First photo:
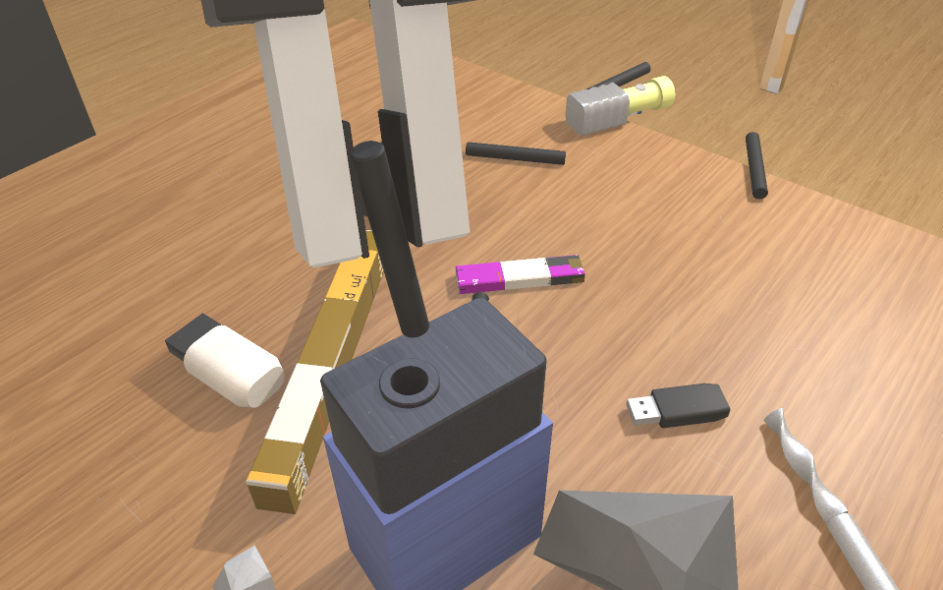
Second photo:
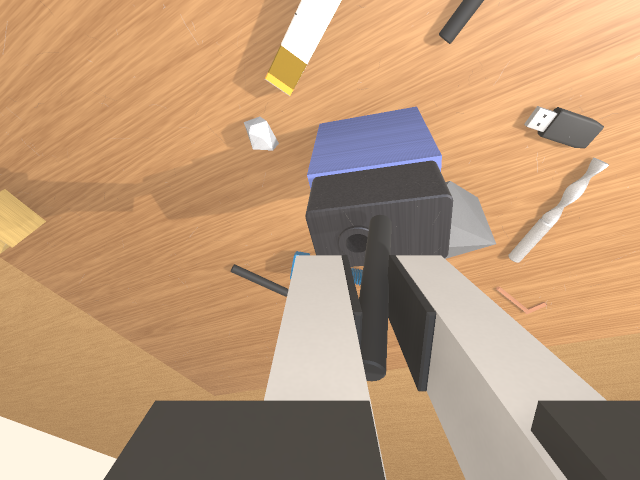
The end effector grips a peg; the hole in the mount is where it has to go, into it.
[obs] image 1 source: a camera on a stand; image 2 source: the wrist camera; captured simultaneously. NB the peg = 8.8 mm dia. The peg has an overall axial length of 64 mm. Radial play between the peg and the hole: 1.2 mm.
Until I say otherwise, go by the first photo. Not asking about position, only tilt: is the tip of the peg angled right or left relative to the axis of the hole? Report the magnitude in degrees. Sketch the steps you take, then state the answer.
Tip at (415, 328)
50 mm back along its center line: (379, 196)
If it were straight, that would be at (404, 193)
The difference has a component of 24.9 px left
At about 3.87 px/mm, that's 24.9 / 3.87 = 6.4 mm
Its back end leans asin(6.4 / 50) = 7° that way, so its tip points right
Answer: Right, 7 degrees

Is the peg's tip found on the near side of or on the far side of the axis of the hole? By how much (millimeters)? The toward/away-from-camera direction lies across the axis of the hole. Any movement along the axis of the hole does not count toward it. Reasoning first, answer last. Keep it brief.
The first photo: tip at (415, 328), hole at (409, 380)
The second photo: tip at (380, 223), hole at (357, 243)
Let g be the gap along the axis, d the offset away from the first photo's camera, and s the offset to the right in the first photo
s ≈ 3.2 mm
In the first photo it looks 15.5 mm out along the axis: 0.65 g + 0.76 d - 0.01 s = 15.5
In the second photo it looks -8.1 mm out along the axis: 0.66 g - 0.7 d + 0.28 s = -8.1
Solving: g = 4.2 mm, d = 16.8 mm
Answer: Far side, 16.8 mm
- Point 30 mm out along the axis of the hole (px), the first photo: (402, 306)
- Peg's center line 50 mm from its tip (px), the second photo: (371, 323)
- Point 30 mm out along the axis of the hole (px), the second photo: (358, 296)
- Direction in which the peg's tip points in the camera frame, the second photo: [0.20, -0.60, 0.77]
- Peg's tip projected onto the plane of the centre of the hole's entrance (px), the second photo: (379, 217)
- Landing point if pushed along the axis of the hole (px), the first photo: (416, 337)

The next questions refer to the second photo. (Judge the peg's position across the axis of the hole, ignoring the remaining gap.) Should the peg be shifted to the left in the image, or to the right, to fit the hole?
It should be shifted to the left.

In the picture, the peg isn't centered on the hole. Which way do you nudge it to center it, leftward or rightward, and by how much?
Leftward, 10.0 mm

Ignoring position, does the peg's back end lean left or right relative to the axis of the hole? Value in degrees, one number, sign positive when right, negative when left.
-6

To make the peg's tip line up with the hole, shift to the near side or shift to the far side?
Far side

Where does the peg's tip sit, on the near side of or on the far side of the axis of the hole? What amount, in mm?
Near side, 13.9 mm
